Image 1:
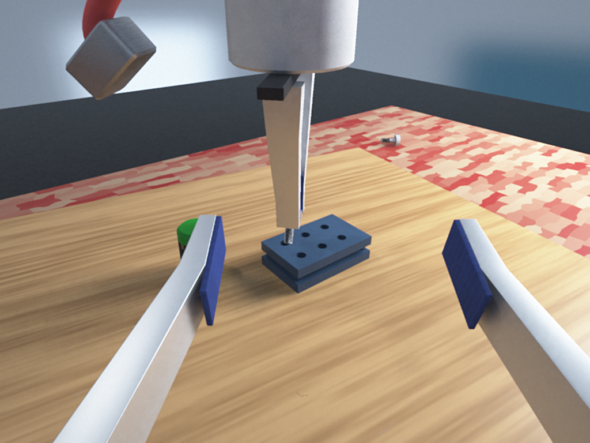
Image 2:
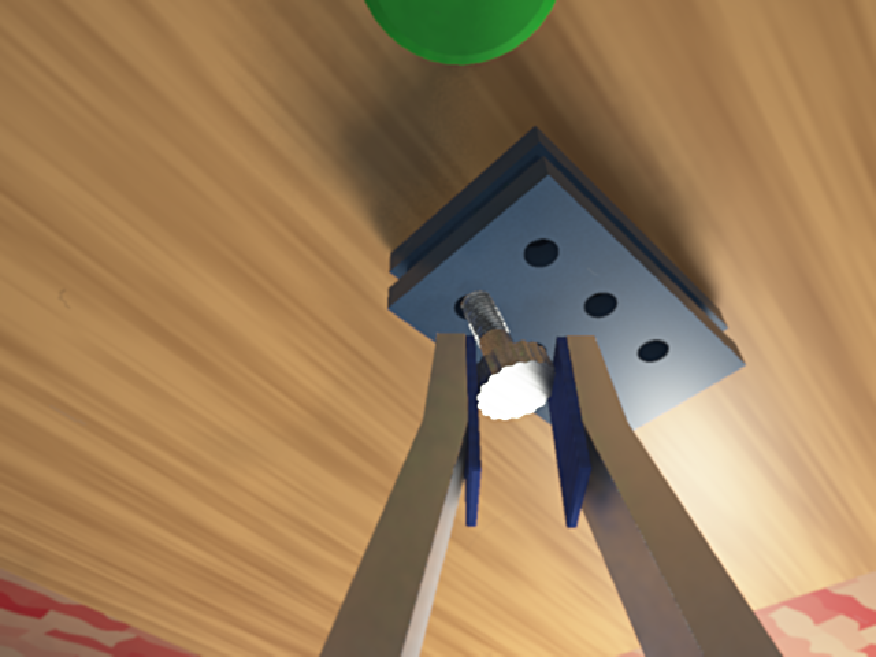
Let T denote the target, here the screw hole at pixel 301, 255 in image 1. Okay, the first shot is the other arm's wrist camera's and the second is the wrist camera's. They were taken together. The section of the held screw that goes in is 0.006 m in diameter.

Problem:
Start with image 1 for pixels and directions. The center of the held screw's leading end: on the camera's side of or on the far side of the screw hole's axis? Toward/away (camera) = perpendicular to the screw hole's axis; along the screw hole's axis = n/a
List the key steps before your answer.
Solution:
Image 1: tip at (288, 242), screw hole at (301, 255)
Image 2: tip at (476, 301), screw hole at (470, 307)
Let g be the gap along the axis, d the offset away from image 1's camera, and s the offset to the right in image 1
s ≈ -9.0 mm
In image 1 it looks 8.3 mm out along the axis: 0.83 g + 0.56 d + 0.01 s = 8.3
In image 2 it looks 1.1 mm across the axis (right is positive): 1.0 d + 0.03 s = 1.1
Solving: g = 9.2 mm, d = 1.4 mm
Answer: Far side
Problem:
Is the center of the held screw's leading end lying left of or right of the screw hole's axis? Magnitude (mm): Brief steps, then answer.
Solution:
Tip at (288, 242), screw hole at (301, 255)
Gap along the axis ≈ 9.2 mm
Pushed straight in, it lands at (288, 253)
Its miss has a component of 13.2 px left
Scale that way ≈ 1.46 px/mm
Offset = 13.2 / 1.46 = 9.0 mm
Answer: Left, 9.0 mm
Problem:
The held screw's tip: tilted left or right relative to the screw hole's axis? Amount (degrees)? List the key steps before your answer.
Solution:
Tip at (288, 242)
10 mm back along its center line: (289, 228)
If it were straight, that would be at (288, 229)
The difference has a component of 1.4 px right
At about 1.5 px/mm, that's 1.4 / 1.5 = 0.9 mm
Its rear end leans asin(0.9 / 10) = 5° that way, so its tip points left
Answer: Left, 5 deg
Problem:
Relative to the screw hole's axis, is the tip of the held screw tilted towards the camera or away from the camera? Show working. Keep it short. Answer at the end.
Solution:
Tip at (288, 242)
10 mm back along its center line: (289, 228)
If it were straight, that would be at (288, 229)
The difference has a component of 1.9 px away from the camera
At about 0.77 px/mm, that's 1.9 / 0.77 = 2.5 mm
Its rear end leans asin(2.5 / 10) = 14° that way, so its tip points towards the camera
Answer: Towards
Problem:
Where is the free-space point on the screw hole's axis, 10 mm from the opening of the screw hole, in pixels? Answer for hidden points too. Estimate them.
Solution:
(301, 242)
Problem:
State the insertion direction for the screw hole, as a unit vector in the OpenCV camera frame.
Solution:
[-0.01, 0.88, 0.48]
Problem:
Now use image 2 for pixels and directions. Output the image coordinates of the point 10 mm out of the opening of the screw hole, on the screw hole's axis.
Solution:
(473, 340)
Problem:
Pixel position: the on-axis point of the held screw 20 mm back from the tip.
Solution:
(513, 379)
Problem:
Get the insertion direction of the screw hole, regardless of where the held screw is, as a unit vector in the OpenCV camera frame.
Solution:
[-0.02, -0.66, 0.75]
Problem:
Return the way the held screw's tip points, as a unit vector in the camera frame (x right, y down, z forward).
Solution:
[-0.28, -0.68, 0.68]
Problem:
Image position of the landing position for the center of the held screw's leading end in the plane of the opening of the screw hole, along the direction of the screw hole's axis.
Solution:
(473, 272)
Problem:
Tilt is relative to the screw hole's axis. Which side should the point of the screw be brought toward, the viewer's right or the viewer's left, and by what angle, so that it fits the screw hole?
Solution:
The viewer's right, 14°
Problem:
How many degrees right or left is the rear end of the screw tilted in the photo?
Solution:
14° right.
